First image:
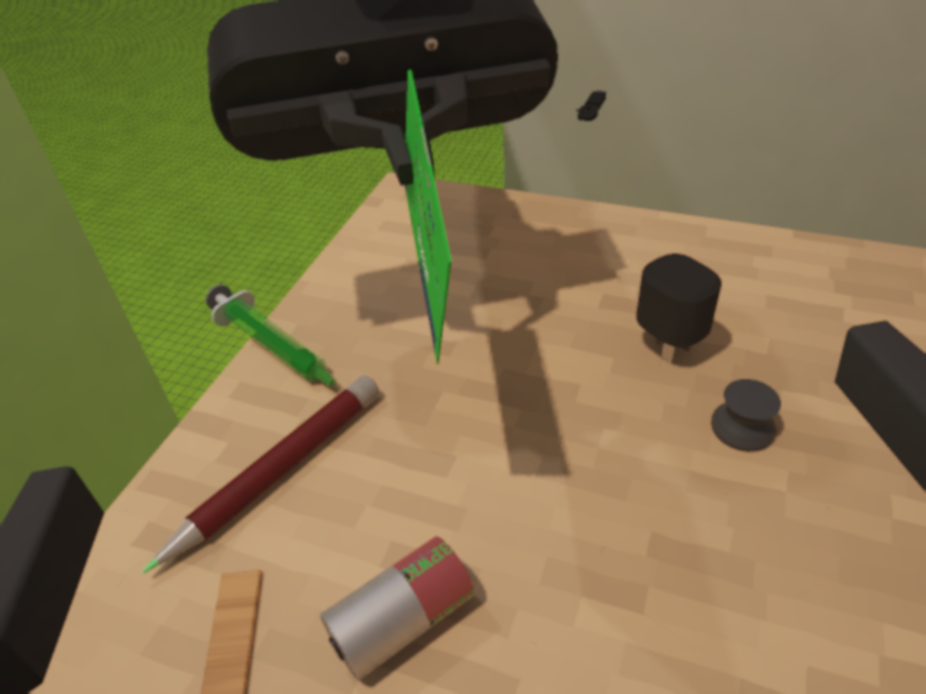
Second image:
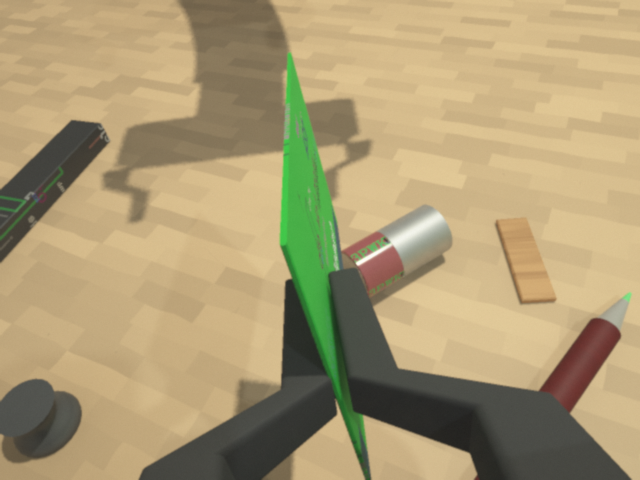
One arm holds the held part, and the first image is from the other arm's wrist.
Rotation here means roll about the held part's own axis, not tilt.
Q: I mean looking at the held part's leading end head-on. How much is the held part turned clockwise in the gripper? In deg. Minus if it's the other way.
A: 6

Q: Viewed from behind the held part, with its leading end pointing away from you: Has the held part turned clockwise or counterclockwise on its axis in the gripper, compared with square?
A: Counterclockwise

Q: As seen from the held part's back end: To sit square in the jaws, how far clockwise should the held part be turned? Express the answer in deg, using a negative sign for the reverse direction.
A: 6

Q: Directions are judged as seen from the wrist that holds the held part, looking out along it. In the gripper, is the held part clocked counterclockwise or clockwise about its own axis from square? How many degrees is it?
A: Counterclockwise, 6°
